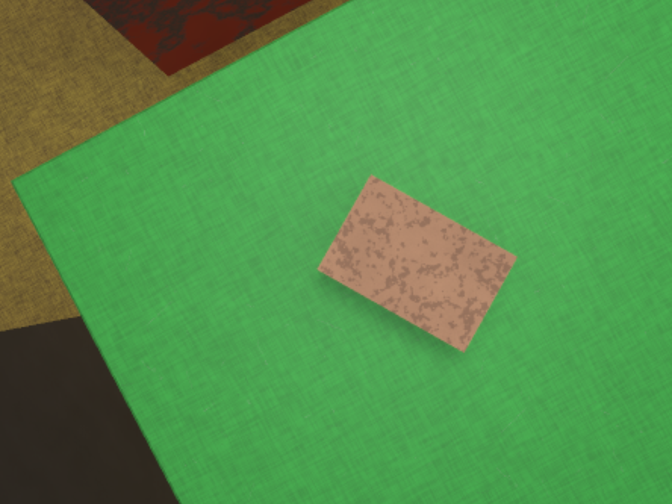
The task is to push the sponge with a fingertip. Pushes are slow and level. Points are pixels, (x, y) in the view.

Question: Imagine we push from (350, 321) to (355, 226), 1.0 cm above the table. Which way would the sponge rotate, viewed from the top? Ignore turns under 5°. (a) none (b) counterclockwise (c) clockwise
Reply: c
